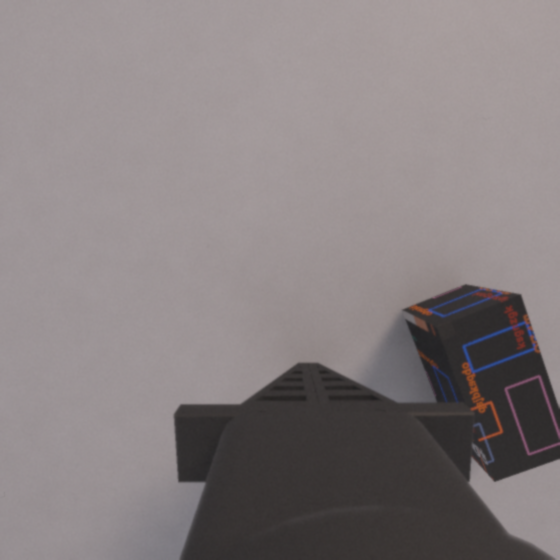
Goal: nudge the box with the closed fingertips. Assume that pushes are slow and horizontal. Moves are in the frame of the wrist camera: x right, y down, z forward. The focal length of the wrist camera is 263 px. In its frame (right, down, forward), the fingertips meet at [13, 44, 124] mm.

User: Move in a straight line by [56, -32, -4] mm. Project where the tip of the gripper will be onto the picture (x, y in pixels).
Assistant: [433, 306]

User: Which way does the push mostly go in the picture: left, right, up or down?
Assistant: right

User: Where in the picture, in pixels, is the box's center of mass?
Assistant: [478, 373]

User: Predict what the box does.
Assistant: It slides, and turns clockwise by about 40° (seen from above).
